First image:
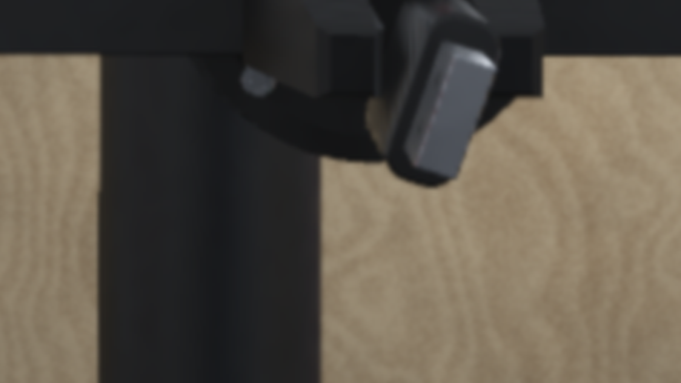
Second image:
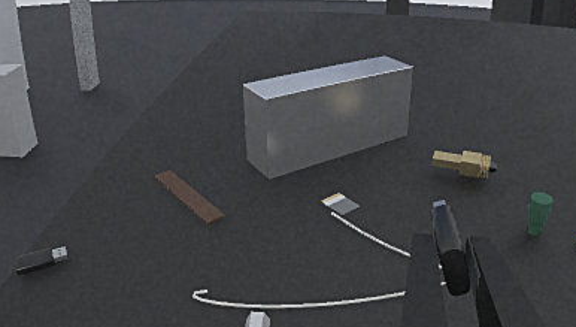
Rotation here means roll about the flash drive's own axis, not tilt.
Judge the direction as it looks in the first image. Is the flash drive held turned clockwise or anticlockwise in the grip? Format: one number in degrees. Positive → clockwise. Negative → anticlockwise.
19
